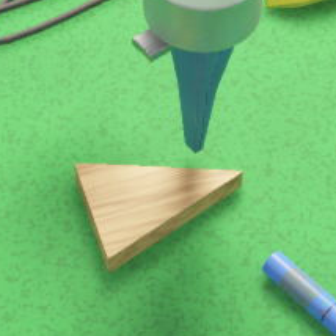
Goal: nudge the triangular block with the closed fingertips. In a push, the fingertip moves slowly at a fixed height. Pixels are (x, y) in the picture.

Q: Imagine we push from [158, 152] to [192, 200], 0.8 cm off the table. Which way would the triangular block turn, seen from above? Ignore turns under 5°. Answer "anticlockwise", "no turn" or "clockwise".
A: clockwise

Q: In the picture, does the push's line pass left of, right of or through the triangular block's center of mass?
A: Right of it

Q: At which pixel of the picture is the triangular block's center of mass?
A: [142, 204]

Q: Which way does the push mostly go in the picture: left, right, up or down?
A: down
